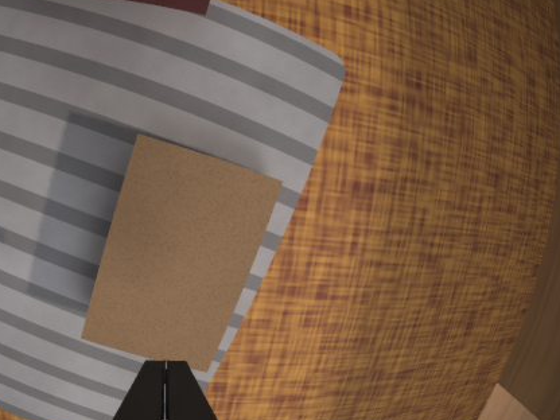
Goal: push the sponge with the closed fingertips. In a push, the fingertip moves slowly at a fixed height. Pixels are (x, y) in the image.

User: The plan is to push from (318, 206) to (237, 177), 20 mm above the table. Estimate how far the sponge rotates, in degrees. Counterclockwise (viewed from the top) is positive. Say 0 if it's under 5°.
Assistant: 18
